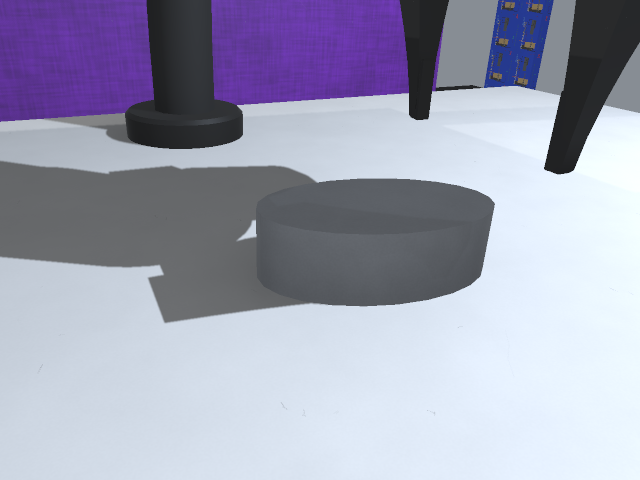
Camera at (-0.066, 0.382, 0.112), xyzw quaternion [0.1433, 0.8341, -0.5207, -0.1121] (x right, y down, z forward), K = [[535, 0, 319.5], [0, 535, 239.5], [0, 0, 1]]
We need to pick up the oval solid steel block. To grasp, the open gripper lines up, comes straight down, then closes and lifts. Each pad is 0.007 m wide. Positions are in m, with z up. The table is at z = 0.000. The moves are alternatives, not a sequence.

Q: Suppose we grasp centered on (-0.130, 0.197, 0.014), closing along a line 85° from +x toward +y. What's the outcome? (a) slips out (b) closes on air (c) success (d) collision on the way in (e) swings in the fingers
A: a

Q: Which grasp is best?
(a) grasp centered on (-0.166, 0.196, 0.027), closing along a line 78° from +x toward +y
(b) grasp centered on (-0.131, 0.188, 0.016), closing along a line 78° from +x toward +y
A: (a)

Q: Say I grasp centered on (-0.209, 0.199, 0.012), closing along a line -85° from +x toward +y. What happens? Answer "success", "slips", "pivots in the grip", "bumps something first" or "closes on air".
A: slips

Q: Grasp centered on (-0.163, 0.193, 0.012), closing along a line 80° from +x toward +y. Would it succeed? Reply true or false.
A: true

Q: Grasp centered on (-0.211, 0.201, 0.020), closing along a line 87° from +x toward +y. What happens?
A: It slips out of the fingers as they lift.

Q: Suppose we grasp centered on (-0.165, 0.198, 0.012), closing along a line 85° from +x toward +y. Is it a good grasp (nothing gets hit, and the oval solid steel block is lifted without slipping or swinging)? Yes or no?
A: Yes

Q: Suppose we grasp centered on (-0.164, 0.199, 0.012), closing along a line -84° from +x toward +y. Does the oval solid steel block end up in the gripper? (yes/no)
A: yes

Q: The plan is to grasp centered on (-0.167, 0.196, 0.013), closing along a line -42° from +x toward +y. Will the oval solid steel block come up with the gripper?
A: No

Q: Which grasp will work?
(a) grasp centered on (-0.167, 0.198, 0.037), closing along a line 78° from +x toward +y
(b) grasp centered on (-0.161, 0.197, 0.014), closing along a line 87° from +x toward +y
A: (b)

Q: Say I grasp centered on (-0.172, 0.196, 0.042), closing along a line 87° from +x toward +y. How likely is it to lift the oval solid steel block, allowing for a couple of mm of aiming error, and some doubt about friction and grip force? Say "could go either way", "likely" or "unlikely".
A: unlikely

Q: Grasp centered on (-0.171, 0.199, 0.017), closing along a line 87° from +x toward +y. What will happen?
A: It's held firmly, and lifts cleanly.
